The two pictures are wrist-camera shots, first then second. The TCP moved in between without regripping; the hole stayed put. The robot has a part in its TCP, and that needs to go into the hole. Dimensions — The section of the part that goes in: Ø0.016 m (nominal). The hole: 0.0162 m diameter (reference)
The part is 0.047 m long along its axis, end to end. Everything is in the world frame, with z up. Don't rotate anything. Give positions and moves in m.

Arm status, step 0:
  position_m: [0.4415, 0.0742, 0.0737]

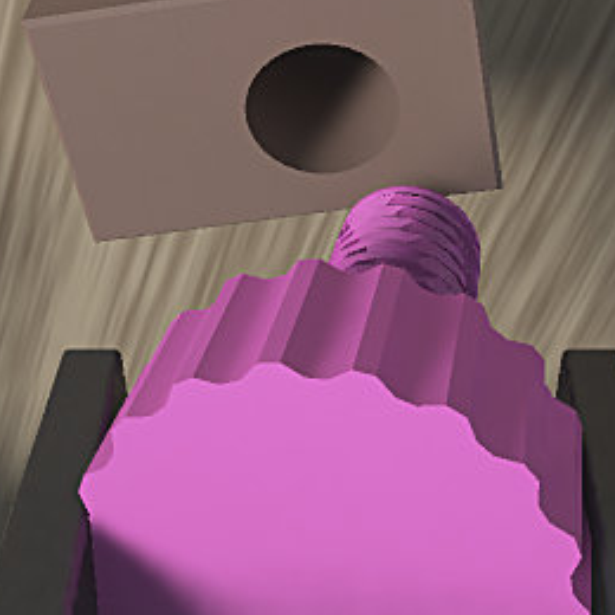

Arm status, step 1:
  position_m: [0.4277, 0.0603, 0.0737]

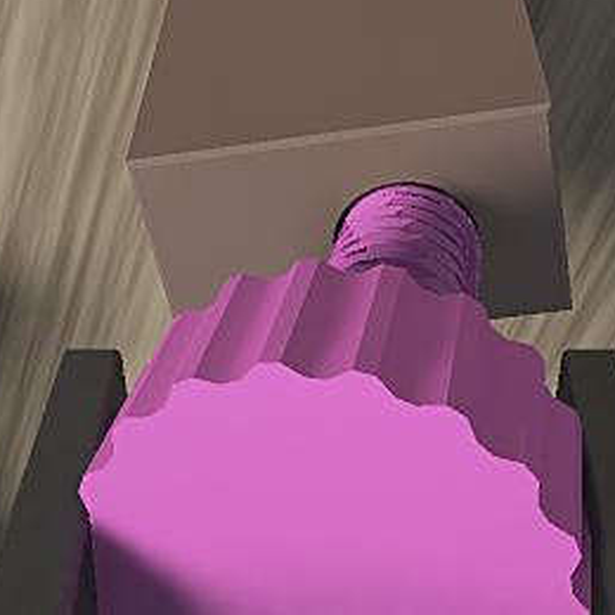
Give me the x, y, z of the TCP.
[0.4277, 0.0603, 0.0737]
